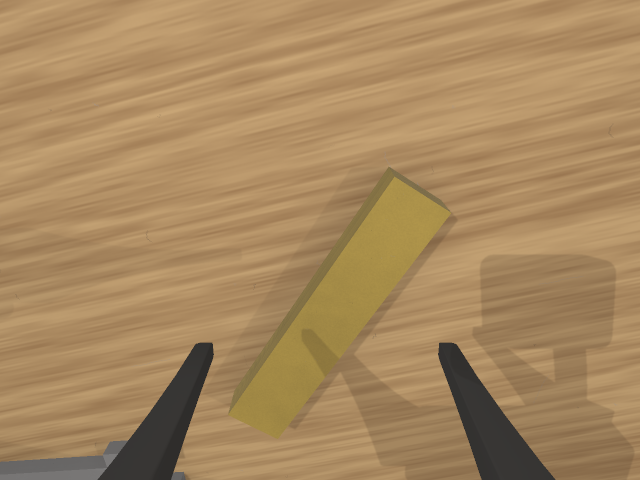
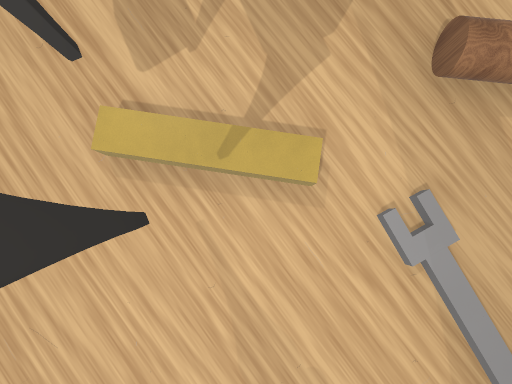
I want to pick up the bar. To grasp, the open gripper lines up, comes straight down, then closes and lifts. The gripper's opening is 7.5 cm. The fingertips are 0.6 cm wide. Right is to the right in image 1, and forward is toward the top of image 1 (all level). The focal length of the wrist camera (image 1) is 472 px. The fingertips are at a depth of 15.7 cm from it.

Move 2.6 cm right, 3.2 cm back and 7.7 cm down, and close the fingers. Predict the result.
A finger hits the bar on the way in.

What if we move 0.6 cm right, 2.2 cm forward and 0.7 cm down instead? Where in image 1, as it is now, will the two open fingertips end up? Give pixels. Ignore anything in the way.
(229, 281) and (457, 281)

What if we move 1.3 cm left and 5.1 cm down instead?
(208, 281) and (381, 280)

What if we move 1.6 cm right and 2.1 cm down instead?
(268, 315) and (468, 315)

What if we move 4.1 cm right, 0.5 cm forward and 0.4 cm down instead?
(336, 330) and (559, 330)

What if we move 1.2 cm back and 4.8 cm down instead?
(239, 308) and (411, 308)

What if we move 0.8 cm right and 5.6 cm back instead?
(247, 474) and (447, 474)

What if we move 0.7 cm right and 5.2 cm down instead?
(254, 279) and (426, 279)

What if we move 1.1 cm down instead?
(220, 330) and (431, 330)
